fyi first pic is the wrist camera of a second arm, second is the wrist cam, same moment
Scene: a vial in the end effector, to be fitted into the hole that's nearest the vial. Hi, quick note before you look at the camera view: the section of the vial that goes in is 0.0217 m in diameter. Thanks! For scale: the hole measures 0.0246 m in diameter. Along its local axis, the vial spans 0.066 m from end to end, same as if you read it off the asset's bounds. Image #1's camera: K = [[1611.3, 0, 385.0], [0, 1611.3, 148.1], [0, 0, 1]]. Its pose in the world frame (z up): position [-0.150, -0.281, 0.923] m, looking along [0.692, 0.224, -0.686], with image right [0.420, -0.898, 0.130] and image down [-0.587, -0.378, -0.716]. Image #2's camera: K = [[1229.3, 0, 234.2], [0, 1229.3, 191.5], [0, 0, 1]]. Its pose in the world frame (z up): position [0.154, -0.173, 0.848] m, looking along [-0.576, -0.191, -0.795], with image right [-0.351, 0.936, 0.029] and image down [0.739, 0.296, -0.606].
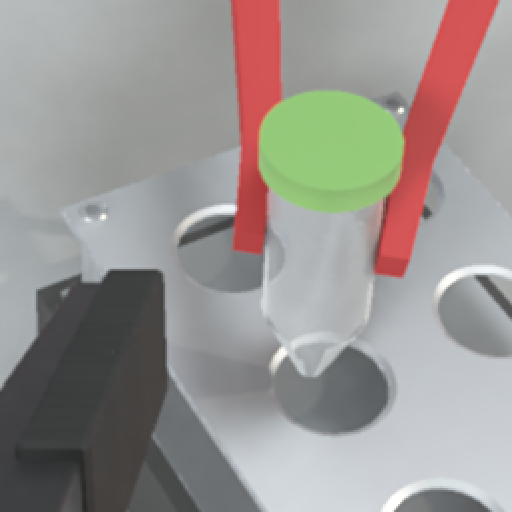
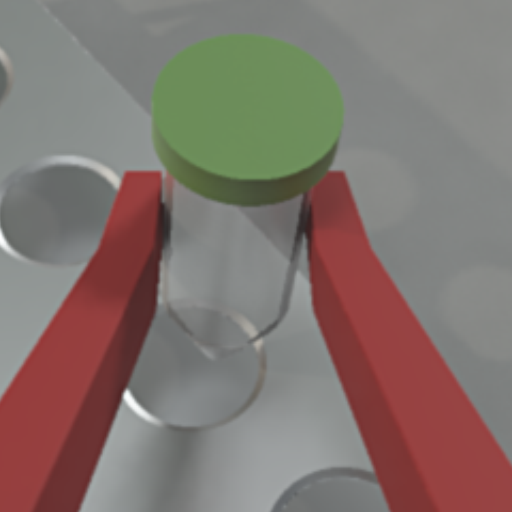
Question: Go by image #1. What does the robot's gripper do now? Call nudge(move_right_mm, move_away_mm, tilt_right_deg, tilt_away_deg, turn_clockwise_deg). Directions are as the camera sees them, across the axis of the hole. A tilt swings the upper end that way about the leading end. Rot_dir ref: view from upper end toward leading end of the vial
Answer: nudge(5.0, 0.5, 2, 0, 0)
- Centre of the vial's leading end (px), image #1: [310, 367]
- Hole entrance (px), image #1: [332, 382]
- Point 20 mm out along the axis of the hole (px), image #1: [342, 322]
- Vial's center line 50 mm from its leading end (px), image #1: [326, 199]
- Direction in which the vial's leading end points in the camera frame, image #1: [-0.09, 0.72, 0.68]
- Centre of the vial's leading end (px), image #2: [219, 347]
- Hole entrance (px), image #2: [190, 362]
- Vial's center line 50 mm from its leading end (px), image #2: [239, 174]
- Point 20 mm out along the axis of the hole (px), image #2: [190, 302]
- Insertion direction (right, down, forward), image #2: [-0.03, 0.61, 0.80]
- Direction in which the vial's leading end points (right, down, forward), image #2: [-0.07, 0.60, 0.80]
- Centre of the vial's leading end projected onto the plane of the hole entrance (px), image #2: [218, 360]
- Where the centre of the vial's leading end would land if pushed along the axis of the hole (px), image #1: [308, 381]
